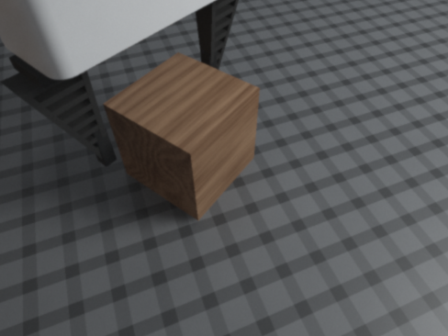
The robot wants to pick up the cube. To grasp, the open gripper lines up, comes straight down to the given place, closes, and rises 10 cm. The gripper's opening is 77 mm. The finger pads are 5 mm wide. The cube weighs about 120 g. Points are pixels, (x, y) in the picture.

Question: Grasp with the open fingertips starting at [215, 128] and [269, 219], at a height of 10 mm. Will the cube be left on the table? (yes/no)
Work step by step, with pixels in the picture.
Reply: Way in: a finger hits the cube at [203, 64].
Answer: yes
